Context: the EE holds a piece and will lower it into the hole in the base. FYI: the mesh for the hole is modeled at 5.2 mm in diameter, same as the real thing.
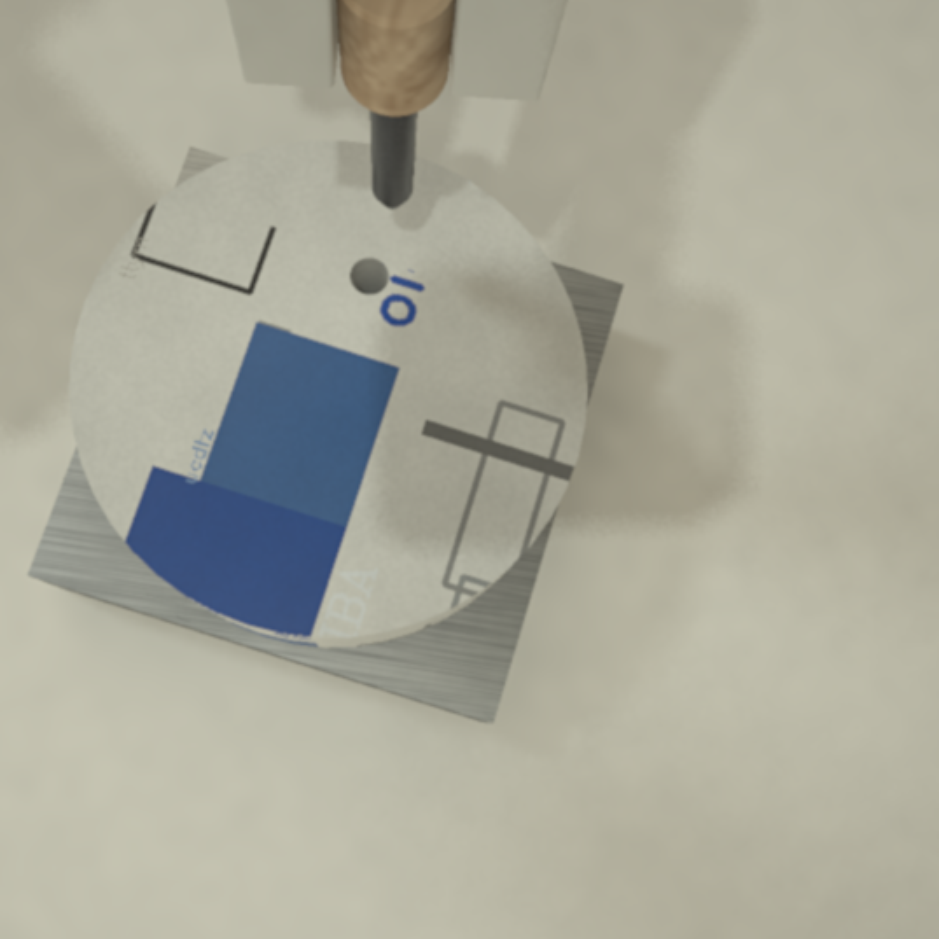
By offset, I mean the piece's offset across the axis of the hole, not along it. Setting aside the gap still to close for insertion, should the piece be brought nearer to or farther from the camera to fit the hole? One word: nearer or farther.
nearer

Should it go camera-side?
Yes.

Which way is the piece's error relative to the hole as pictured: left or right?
Right
